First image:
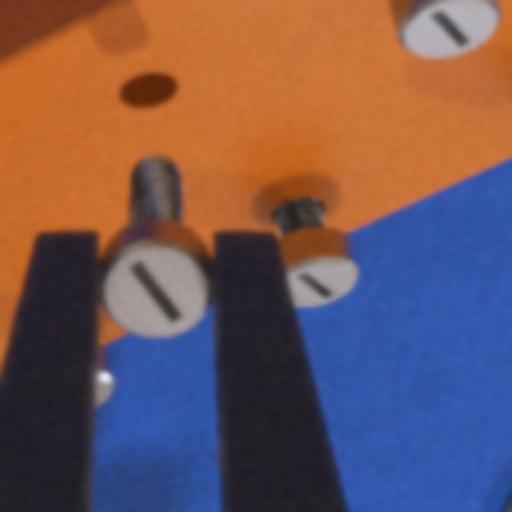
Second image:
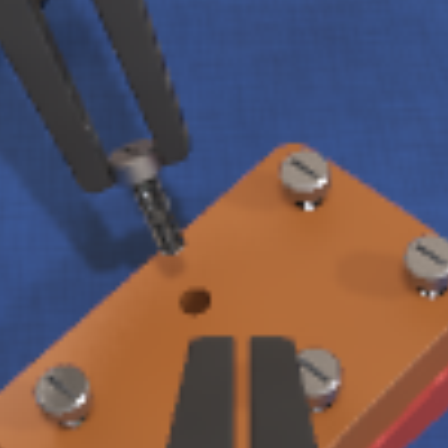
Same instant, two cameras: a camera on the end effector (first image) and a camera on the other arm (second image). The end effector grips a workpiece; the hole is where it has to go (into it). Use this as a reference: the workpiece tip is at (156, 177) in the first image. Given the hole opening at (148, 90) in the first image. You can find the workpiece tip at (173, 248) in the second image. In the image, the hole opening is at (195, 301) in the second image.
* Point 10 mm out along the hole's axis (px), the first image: (165, 176)
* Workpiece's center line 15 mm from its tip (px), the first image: (156, 260)
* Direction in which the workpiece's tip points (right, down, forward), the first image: [0.00, -0.37, 0.93]
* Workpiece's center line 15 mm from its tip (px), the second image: (142, 177)
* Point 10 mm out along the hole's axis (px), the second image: (187, 270)
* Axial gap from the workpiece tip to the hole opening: 0.0123 m
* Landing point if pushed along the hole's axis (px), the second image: (184, 287)
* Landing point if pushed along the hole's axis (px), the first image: (135, 70)

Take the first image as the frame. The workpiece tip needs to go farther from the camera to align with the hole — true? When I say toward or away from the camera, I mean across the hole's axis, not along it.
Yes

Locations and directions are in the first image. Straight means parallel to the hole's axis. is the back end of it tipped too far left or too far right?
left

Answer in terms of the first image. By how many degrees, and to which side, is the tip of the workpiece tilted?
5° to the right

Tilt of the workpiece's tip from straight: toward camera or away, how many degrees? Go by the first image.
Away, 30°

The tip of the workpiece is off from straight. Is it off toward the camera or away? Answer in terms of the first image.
away

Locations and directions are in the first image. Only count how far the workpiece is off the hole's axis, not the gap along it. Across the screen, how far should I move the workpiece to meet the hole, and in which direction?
0.9 mm to the right

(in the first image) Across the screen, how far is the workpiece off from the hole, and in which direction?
0.9 mm to the left

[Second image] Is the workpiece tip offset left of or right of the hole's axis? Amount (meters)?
0.0013 m left

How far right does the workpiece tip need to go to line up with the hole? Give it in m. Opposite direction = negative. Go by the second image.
0.0013

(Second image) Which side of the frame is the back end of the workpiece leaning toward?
Left

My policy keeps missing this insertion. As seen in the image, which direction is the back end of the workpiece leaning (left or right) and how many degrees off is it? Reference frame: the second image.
Left, 8 degrees
